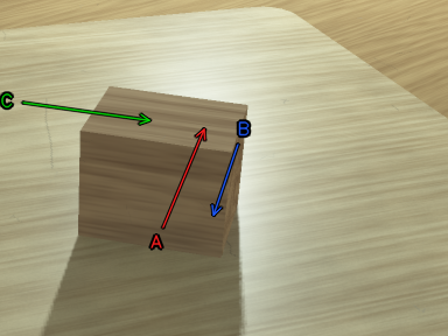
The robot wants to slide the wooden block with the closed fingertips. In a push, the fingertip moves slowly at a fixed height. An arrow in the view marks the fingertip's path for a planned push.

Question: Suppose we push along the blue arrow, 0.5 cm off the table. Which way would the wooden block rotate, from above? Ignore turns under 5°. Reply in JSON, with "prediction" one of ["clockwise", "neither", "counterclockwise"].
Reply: {"prediction": "clockwise"}

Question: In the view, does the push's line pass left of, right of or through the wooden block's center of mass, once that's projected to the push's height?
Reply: Right of it
